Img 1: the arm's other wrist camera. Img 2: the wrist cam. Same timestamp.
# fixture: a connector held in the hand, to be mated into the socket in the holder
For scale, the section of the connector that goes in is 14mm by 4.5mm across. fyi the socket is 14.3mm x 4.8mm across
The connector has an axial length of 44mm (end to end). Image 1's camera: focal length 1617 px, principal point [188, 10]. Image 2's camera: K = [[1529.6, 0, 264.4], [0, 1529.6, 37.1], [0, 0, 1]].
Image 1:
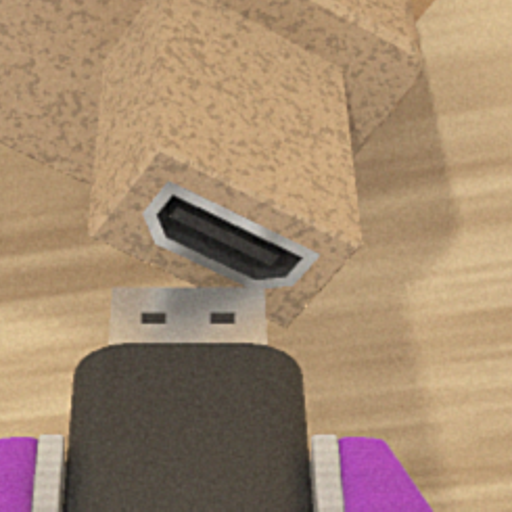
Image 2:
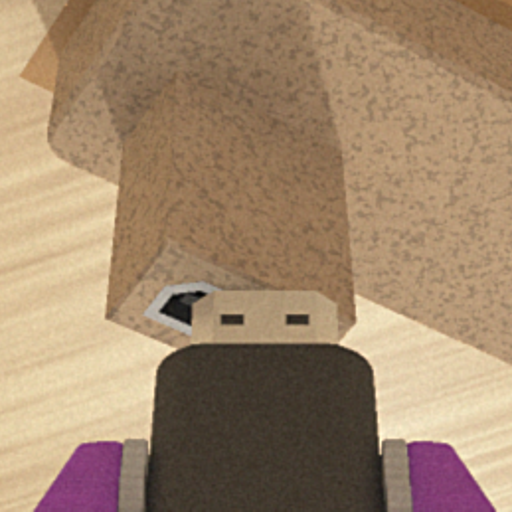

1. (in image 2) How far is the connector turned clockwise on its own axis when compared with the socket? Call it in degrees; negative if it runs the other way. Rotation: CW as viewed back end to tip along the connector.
-32
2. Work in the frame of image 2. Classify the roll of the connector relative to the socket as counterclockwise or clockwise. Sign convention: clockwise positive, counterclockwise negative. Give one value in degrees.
-32
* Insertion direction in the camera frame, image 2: [-0.01, -0.56, 0.83]
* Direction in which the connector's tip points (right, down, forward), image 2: [0.00, -0.56, 0.83]
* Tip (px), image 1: [188, 303]
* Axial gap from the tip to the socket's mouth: 2.7 mm
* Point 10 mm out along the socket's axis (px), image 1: [225, 319]
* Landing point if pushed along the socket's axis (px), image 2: [264, 286]
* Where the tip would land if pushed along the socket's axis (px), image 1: [188, 283]
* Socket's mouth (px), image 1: [224, 242]
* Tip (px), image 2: [264, 305]
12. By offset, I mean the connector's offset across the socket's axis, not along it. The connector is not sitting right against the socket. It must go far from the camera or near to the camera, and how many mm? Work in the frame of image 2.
Far from the camera, by 5.1 mm.
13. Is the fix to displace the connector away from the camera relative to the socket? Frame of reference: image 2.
Yes
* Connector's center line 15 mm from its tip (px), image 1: [188, 427]
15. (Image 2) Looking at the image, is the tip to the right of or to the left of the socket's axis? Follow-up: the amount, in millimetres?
3.4 mm right
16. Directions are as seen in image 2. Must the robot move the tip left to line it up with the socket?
Yes
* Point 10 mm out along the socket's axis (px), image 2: [230, 398]
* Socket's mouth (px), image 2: [231, 323]
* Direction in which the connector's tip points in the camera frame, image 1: [0.00, -0.56, 0.83]
